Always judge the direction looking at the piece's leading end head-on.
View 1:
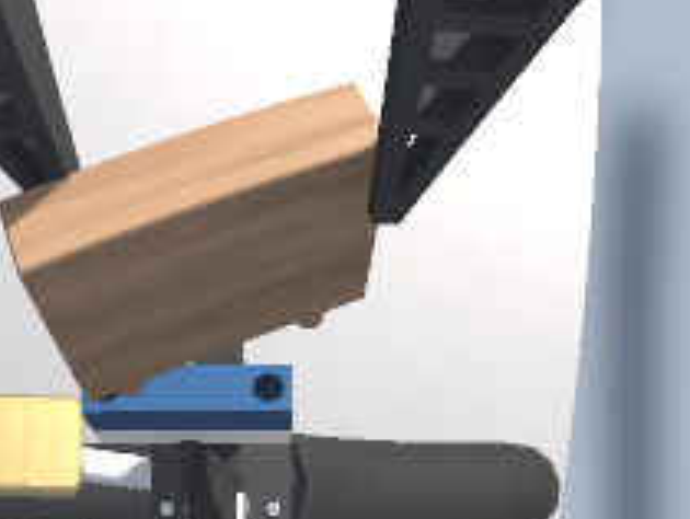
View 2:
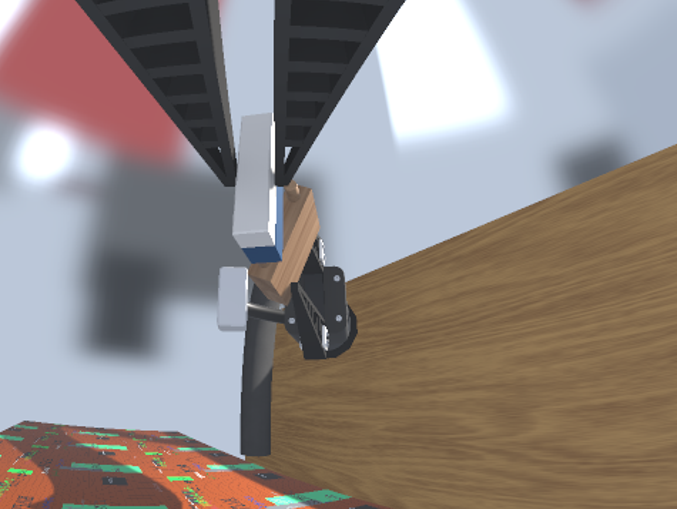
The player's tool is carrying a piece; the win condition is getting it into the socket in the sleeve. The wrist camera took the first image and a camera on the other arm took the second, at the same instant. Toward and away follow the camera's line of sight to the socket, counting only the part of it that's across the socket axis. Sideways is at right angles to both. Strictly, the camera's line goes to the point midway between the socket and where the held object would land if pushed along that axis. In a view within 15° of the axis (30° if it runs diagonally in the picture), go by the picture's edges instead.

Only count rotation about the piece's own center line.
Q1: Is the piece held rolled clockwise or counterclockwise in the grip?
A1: Clockwise
